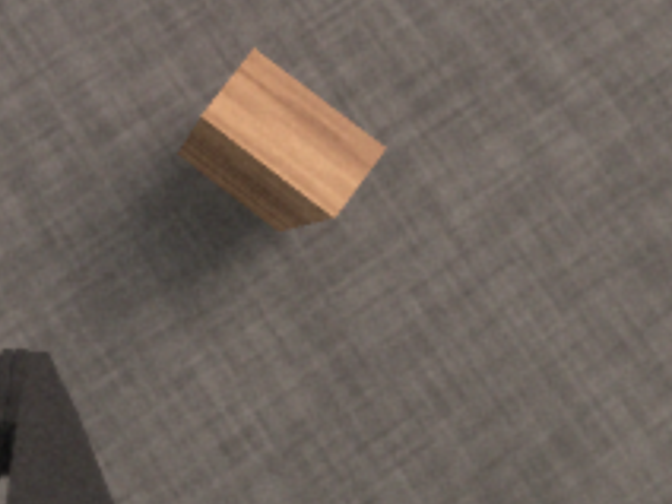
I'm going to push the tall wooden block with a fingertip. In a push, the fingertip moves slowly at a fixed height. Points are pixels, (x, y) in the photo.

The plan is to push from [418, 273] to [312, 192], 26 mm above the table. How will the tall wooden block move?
It slides along with almost no turn.

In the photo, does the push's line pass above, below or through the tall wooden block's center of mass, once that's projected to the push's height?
Through it

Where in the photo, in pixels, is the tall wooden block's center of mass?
[267, 151]

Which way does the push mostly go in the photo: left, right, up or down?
left
